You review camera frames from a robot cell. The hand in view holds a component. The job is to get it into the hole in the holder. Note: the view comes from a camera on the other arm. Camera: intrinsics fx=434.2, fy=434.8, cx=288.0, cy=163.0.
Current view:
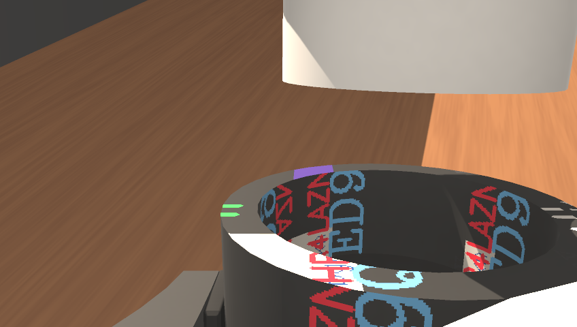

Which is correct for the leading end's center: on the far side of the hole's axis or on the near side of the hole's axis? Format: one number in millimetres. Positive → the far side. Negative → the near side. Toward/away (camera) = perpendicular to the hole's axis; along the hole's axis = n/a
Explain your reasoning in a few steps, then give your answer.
Leading end at (413, 82), hole at (396, 205)
Gap along the axis ≈ 17.1 mm
Pushed straight in, it lands at (406, 192)
Its miss has a component of 13.1 px to the far side
Scale that way ≈ 2.06 px/mm
Offset = 13.1 / 2.06 = 6.4 mm
=> 6.4
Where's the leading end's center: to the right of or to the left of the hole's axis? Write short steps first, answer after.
Leading end at (413, 82), hole at (396, 205)
Gap along the axis ≈ 17.1 mm
Pushed straight in, it lands at (406, 192)
Its miss has a component of 8.5 px right
Scale that way ≈ 6.89 px/mm
Offset = 8.5 / 6.89 = 1.2 mm
=> right
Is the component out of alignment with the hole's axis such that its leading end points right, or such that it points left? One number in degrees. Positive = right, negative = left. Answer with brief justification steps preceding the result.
Leading end at (413, 82)
10 mm back along its center line: (419, 10)
If it were straight, that would be at (418, 10)
The difference has a component of 1.2 px right
At about 7.36 px/mm, that's 1.2 / 7.36 = 0.2 mm
Its tail end leans asin(0.2 / 10) = 1° that way, so its leading end points left
=> -1
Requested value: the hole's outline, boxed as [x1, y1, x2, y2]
[257, 170, 558, 272]
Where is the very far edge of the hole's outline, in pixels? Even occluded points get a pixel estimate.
(400, 170)
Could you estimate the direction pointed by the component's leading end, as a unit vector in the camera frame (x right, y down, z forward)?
[-0.01, 0.97, 0.25]
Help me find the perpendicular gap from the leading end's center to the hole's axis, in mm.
6.5 mm
